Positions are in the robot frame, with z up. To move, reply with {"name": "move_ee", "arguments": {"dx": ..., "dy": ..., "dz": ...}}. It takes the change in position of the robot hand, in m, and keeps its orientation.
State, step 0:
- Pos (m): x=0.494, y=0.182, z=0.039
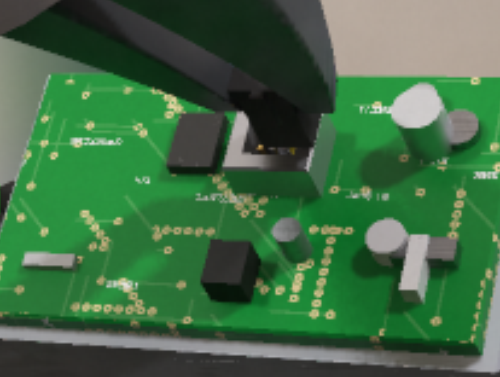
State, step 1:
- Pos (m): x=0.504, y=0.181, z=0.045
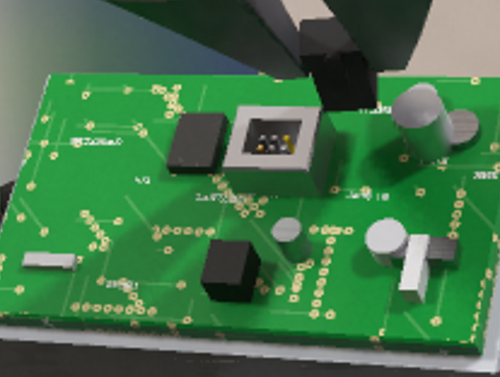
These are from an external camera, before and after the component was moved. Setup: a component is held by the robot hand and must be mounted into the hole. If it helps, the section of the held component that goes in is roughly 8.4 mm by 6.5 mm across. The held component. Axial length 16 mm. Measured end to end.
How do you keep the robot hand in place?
{"name": "move_ee", "arguments": {"dx": 0.000, "dy": 0.000, "dz": 0.000}}

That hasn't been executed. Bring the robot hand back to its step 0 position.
{"name": "move_ee", "arguments": {"dx": -0.010, "dy": 0.001, "dz": -0.006}}
